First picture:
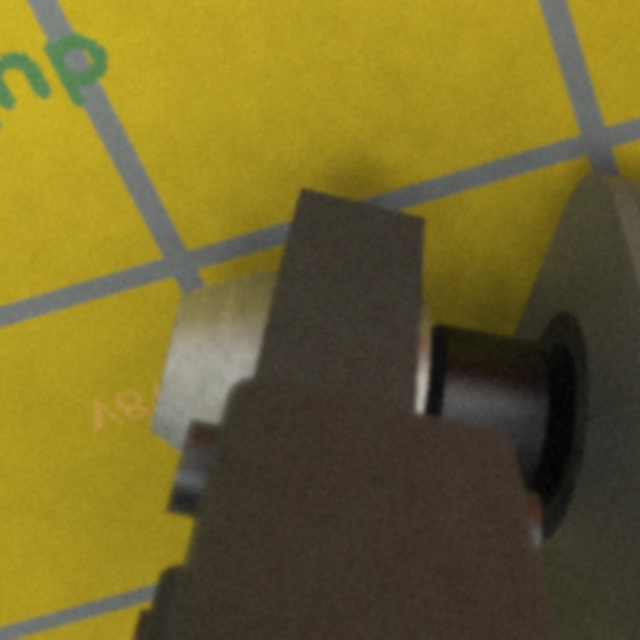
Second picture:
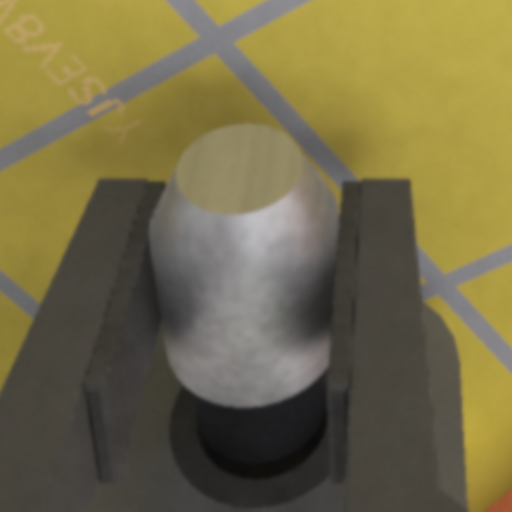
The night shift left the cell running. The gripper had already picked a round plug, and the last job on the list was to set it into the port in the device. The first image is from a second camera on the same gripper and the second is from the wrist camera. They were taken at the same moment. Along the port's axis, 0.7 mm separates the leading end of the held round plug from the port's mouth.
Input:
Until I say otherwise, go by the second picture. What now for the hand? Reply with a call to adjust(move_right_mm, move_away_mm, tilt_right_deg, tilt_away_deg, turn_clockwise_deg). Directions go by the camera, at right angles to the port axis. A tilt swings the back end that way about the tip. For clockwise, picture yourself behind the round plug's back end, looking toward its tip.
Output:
adjust(0.0, 0.1, 0, 0, 0)
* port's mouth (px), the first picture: (550, 421)
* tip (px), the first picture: (544, 421)
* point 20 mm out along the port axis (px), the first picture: (348, 388)
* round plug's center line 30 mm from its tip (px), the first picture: (234, 371)
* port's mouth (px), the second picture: (263, 415)
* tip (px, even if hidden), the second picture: (263, 412)
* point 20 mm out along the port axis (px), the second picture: (251, 290)
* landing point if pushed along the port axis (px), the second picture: (263, 416)
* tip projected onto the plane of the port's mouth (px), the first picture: (551, 422)
